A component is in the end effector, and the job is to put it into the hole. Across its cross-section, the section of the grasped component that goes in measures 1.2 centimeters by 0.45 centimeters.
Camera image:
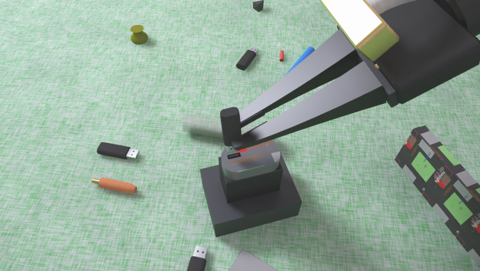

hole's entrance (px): (234, 155)
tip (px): (233, 150)
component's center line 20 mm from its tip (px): (232, 135)
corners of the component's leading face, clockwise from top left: (226, 150), (239, 147), (240, 150), (228, 153)
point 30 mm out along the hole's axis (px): (233, 136)
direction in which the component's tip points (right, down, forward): [0.06, 0.68, 0.73]
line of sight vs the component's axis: 40.5°
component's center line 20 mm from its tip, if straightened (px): (233, 137)
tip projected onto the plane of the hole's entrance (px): (234, 155)
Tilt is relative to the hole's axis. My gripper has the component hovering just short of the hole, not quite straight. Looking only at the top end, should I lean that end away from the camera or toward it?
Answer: Toward the camera.
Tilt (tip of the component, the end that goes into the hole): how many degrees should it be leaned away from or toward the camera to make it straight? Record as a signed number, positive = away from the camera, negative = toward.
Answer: 4.6°
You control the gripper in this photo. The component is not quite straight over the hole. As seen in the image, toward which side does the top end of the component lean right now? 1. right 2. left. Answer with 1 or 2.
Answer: 2
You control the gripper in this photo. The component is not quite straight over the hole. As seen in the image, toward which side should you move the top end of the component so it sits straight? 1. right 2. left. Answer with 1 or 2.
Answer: 1
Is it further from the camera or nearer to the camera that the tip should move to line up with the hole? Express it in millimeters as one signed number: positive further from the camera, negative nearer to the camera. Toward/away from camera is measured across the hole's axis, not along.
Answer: 0
